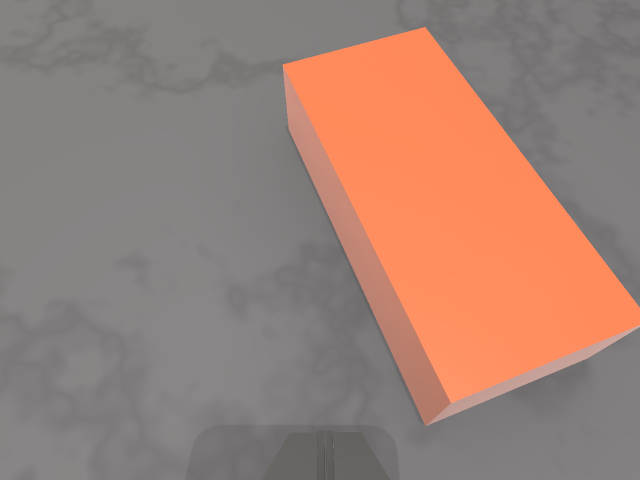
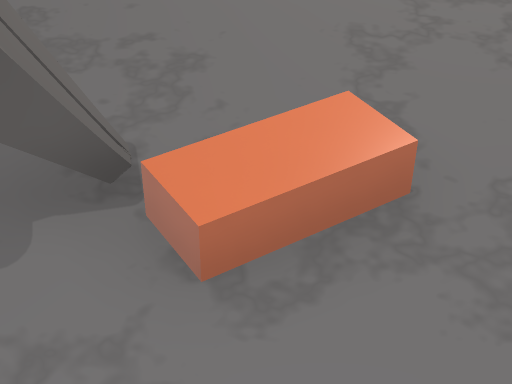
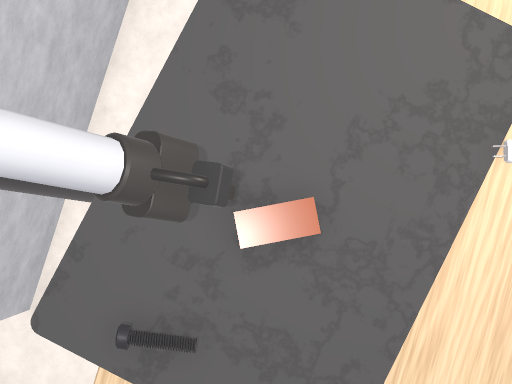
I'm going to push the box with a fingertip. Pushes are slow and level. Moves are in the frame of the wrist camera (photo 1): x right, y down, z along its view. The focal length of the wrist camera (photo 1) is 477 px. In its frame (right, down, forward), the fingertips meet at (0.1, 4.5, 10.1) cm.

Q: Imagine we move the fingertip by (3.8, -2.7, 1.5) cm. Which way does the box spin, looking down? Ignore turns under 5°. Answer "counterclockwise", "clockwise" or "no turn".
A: counterclockwise
